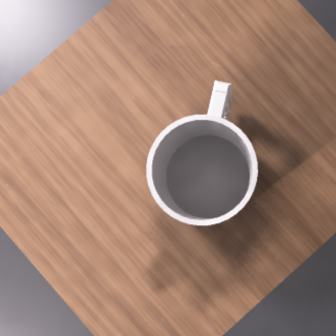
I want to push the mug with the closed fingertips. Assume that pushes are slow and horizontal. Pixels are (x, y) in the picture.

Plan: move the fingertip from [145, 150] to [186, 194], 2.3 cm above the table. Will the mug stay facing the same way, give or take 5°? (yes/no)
no
